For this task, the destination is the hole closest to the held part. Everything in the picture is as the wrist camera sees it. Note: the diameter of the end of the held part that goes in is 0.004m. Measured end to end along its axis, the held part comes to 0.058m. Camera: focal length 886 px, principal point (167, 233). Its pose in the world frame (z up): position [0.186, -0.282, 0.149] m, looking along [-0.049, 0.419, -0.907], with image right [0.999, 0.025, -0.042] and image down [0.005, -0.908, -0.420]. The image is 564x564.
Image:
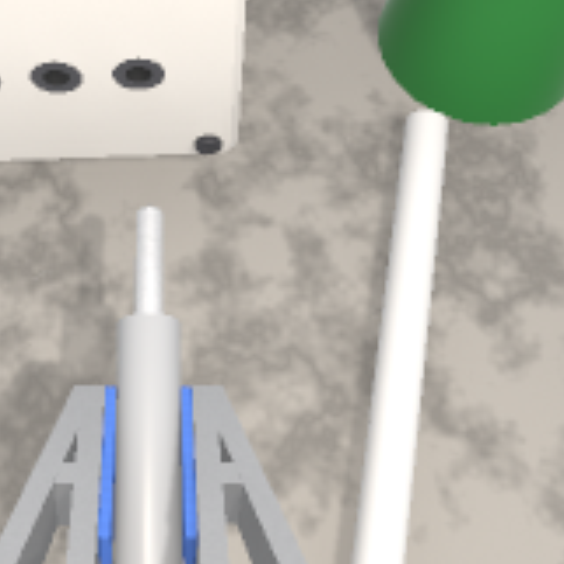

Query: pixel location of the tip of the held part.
(149, 209)
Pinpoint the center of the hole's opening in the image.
(138, 74)
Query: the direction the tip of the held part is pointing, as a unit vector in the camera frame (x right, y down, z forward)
[0.00, -0.91, 0.42]
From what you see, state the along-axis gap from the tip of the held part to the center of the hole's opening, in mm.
23 mm
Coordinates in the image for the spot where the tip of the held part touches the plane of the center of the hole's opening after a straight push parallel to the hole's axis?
(148, 84)
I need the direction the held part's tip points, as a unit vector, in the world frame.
[-0.03, 1.00, 0.00]
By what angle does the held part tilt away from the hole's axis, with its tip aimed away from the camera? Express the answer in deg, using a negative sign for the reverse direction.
0
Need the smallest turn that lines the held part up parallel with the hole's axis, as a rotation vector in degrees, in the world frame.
[0, 0, 1]
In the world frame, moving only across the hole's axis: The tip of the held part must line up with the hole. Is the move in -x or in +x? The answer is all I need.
-x
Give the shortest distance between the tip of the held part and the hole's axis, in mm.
3 mm
